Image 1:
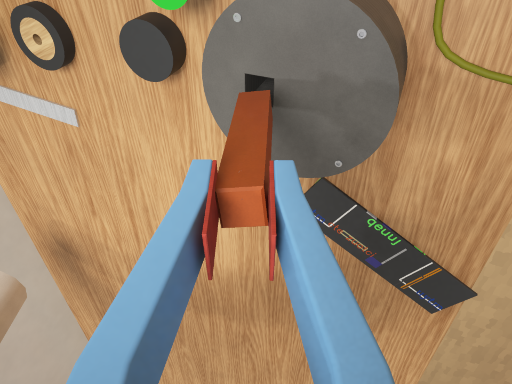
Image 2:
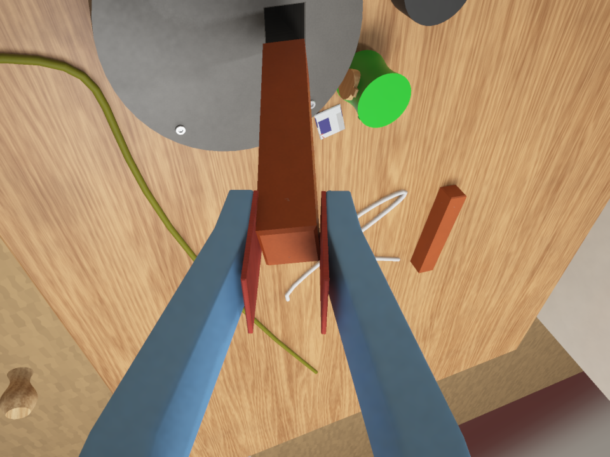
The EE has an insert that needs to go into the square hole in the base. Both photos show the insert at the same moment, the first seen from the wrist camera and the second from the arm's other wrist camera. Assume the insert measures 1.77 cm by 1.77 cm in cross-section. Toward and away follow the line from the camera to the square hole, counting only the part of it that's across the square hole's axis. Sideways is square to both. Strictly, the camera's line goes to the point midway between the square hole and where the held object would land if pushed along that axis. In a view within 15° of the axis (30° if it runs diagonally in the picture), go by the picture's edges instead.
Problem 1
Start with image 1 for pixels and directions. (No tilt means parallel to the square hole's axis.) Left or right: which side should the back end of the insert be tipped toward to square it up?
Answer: Left
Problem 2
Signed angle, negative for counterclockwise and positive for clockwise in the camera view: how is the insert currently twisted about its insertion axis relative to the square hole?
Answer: -8°
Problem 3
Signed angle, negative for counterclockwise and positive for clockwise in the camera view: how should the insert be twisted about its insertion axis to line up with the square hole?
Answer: 8°
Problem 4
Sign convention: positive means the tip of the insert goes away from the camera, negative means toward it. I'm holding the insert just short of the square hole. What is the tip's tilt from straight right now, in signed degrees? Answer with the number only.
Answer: 17
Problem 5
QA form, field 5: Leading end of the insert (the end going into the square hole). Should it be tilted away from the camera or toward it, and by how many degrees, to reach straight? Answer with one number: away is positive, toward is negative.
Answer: -17°
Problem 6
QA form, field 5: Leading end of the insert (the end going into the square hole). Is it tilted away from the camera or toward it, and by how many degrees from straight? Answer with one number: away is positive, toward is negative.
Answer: 17°
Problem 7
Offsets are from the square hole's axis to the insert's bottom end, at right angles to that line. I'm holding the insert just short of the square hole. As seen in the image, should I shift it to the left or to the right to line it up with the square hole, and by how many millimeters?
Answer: To the left, 4.5 mm
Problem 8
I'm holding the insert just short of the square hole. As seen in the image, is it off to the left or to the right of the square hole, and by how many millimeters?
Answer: To the right, 4.5 mm
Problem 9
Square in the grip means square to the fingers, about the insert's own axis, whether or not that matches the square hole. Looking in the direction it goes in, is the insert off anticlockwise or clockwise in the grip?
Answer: anticlockwise
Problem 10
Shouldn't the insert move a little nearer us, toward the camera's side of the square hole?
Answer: No
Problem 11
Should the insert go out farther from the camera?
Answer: Yes
